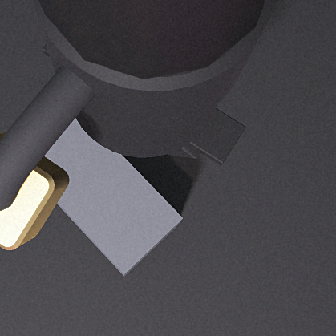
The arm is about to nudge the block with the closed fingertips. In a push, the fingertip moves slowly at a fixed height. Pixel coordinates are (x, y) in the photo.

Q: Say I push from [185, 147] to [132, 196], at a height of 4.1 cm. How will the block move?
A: It slides, and turns clockwise by about 20° (seen from above).
